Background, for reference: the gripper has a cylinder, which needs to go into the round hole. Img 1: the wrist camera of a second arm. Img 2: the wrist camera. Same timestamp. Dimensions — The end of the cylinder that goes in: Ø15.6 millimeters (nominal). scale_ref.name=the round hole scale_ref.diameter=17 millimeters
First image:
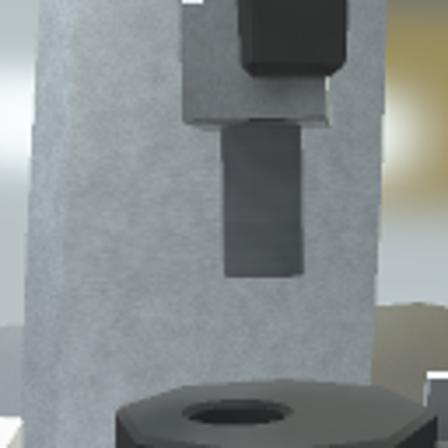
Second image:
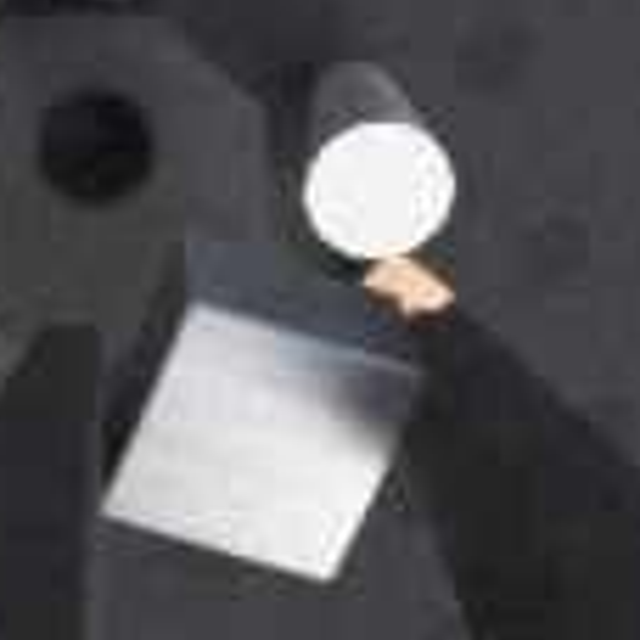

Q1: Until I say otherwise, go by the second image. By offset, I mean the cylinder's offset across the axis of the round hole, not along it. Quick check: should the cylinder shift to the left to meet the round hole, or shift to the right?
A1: It should shift to the left.
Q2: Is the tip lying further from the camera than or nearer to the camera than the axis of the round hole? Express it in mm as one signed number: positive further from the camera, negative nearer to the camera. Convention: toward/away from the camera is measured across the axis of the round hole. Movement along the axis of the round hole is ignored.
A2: 10.3
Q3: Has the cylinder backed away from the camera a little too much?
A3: Yes
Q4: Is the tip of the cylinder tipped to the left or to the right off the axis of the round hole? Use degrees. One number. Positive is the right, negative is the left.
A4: -1
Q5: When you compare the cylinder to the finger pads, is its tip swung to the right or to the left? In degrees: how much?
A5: 0 deg
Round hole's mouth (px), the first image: (237, 411)
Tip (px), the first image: (263, 275)
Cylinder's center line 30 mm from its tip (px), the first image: (260, 121)
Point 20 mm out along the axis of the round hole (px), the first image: (236, 300)
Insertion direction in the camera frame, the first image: [0.01, 0.99, -0.11]
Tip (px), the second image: (230, 269)
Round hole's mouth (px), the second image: (91, 149)
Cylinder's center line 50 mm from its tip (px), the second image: (261, 439)
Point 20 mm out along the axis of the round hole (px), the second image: (84, 192)
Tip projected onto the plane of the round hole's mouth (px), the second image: (224, 215)
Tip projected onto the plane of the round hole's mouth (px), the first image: (264, 385)
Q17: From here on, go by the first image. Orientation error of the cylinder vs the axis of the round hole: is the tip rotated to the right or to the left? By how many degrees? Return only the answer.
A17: 0 deg
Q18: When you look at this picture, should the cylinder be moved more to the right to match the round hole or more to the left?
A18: left
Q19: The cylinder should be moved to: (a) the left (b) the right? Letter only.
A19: a
